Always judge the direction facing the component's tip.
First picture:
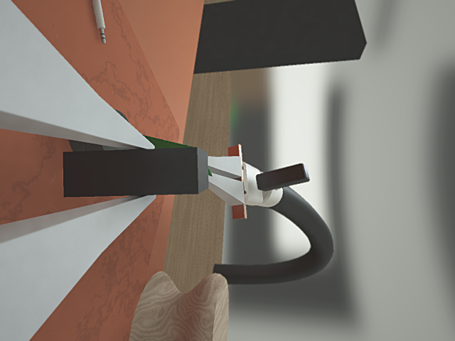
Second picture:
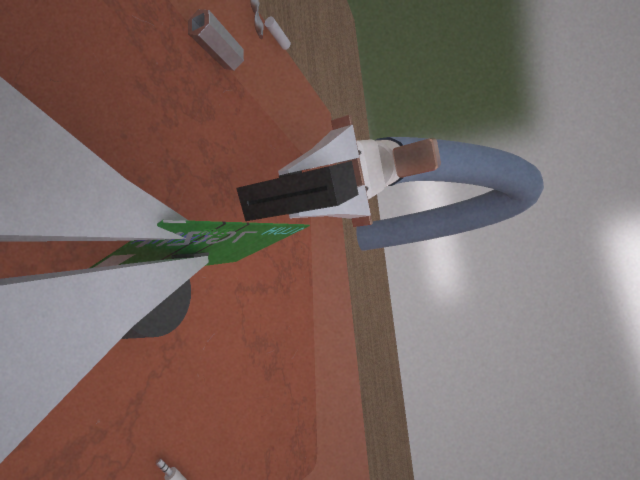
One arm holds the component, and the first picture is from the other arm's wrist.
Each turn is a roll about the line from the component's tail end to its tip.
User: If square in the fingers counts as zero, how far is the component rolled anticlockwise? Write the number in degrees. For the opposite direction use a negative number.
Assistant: -19
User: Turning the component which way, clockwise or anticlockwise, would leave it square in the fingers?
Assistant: Anticlockwise
